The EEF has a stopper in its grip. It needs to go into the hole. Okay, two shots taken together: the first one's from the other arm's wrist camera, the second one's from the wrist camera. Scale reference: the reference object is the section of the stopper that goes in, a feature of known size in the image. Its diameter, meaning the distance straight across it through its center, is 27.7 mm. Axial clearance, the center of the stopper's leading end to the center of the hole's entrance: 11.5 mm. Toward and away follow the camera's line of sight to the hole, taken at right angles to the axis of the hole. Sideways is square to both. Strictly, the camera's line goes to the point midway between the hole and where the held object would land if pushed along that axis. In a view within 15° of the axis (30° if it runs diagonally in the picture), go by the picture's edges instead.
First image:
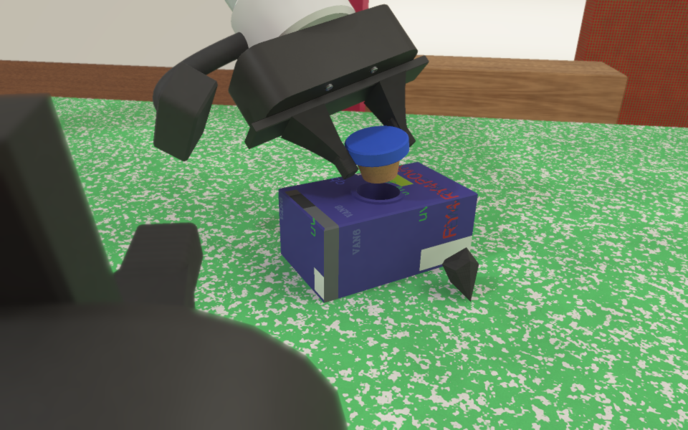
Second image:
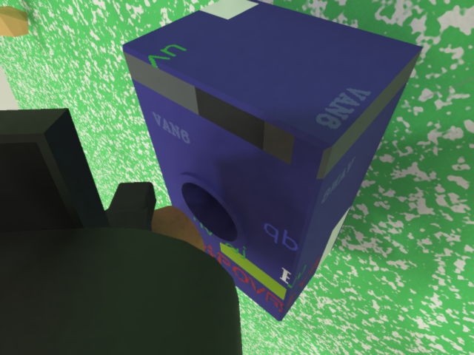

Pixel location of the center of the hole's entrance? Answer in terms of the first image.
(378, 190)
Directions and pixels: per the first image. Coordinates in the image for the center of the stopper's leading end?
(379, 174)
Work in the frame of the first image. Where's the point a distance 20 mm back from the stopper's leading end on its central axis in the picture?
(376, 145)
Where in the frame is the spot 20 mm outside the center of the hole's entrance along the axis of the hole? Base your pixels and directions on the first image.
(379, 161)
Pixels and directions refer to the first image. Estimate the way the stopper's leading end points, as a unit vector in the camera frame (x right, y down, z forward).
[0.13, 0.83, 0.54]
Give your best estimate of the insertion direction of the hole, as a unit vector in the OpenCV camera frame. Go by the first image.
[-0.02, 0.90, 0.44]
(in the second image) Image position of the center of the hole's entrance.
(208, 213)
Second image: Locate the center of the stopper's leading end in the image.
(183, 232)
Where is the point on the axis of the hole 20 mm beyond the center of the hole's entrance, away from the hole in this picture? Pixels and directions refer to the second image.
(166, 251)
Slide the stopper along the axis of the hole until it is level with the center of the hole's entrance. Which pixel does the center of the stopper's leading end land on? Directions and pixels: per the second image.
(206, 211)
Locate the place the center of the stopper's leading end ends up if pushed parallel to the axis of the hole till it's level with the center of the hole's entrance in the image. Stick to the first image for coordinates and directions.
(378, 191)
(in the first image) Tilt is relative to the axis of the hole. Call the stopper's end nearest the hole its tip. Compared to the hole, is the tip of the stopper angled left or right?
Right.
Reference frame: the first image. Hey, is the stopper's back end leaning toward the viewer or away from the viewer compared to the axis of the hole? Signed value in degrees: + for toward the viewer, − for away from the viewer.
+7.7
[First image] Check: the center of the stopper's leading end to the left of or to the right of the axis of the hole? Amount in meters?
Right, 0.0005 m
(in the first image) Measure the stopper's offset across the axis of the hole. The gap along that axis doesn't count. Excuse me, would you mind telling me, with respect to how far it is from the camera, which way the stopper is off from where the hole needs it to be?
Too near the camera
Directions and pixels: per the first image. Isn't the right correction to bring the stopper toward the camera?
No
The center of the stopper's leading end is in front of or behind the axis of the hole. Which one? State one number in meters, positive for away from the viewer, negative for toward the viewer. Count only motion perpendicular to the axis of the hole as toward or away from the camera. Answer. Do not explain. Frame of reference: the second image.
+0.0004
